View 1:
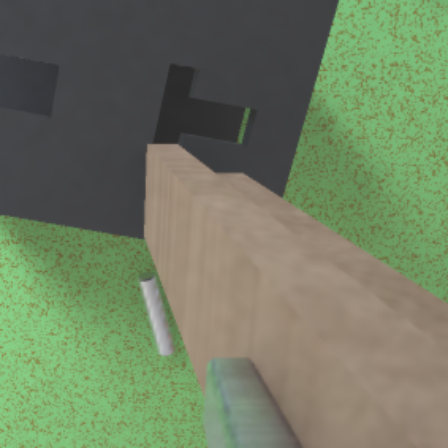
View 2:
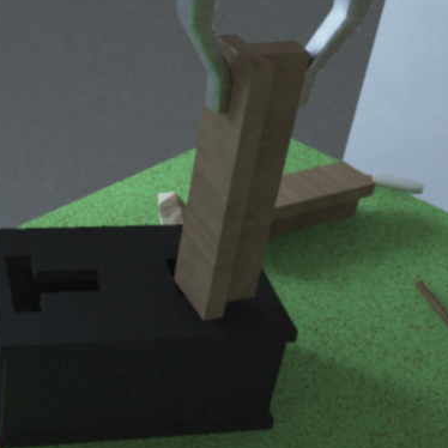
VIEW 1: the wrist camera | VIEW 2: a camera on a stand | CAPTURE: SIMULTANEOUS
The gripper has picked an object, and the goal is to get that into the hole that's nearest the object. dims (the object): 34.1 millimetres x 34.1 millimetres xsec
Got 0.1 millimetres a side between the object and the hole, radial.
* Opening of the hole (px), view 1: (206, 119)
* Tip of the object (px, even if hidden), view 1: (193, 190)
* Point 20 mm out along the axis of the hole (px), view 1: (223, 126)
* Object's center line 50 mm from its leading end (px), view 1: (239, 241)
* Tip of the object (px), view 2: (218, 295)
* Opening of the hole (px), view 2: (203, 276)
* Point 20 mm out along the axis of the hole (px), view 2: (209, 244)
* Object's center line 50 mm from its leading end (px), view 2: (235, 211)
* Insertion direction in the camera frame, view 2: [-0.10, 0.84, 0.53]
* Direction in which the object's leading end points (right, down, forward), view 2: [-0.09, 0.84, 0.54]
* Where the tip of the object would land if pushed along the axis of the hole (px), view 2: (216, 305)
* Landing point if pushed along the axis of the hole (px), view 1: (188, 186)
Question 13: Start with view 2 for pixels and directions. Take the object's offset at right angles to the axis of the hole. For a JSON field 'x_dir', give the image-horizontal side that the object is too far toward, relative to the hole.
right
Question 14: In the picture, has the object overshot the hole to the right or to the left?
It has overshot to the right.
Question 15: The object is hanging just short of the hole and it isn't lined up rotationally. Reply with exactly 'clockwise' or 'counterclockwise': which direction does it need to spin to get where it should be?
clockwise
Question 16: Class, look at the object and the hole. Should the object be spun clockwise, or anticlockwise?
clockwise
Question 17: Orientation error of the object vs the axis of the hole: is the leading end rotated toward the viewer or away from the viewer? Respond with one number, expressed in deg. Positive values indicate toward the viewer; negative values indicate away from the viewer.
0
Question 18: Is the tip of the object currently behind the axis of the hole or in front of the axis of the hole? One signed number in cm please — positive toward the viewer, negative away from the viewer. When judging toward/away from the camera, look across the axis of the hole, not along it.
+2.3
